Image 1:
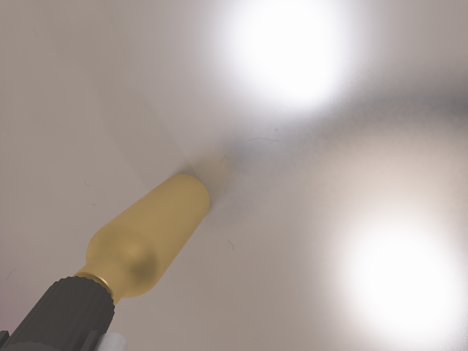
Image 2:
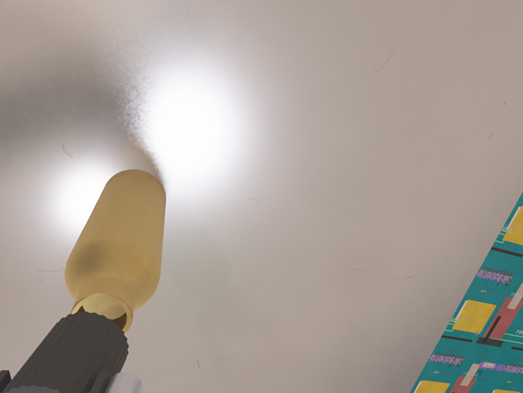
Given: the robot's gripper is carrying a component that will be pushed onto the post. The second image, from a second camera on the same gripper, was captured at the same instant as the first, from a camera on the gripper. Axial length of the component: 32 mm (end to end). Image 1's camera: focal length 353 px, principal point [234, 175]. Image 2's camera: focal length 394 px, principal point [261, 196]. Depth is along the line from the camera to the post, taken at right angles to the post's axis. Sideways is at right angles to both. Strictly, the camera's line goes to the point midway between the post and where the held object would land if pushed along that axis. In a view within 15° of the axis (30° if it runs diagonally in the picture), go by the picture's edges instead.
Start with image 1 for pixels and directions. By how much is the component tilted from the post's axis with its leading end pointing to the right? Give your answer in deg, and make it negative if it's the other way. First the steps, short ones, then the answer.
Leading end at [80, 305]
20 mm back along its center line: [55, 346]
If it were straight, that would be at [43, 342]
The difference has a component of 10.5 px to the right
At about 3.02 px/mm, that's 10.5 / 3.02 = 3.5 mm
Its rear end leans asin(3.5 / 20) = 10° that way, so its leading end points to the left
So: -10

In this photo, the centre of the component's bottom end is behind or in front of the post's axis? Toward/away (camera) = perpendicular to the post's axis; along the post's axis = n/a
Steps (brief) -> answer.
Image 1: leading end at [80, 305], post at [89, 295]
Image 2: leading end at [89, 344], post at [101, 318]
Let g be the gap along the axis, d the offset away from image 1's camera, and s the offset to the right in image 1
s ≈ 0.0 mm
In image 1 it looks 4.8 mm out along the axis: 0.73 g + 0.68 d = 4.8
In image 2 it looks 8.8 mm out along the axis: 0.62 g - 0.72 d - 0.31 s = 8.8
Solving: g = 10.0 mm, d = -3.6 mm
So: In front
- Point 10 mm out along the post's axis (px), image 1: [74, 310]
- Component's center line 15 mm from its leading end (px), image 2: [70, 377]
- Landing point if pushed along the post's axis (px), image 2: [95, 325]
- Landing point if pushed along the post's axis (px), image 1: [94, 290]
